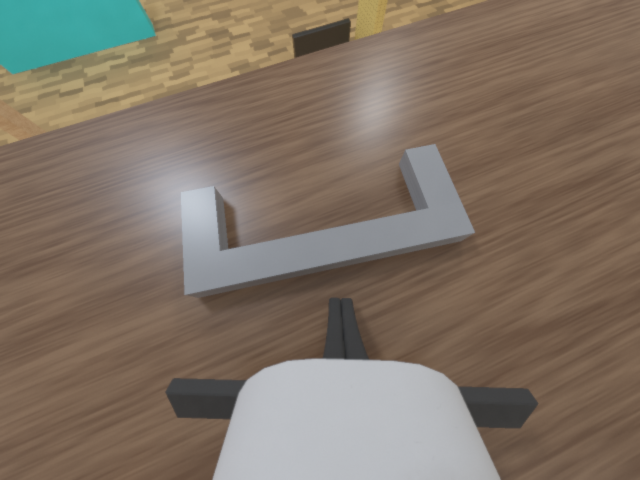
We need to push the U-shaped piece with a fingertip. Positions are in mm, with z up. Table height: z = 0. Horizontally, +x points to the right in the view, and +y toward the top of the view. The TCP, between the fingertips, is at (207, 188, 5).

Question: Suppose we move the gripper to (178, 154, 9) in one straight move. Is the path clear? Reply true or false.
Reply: true
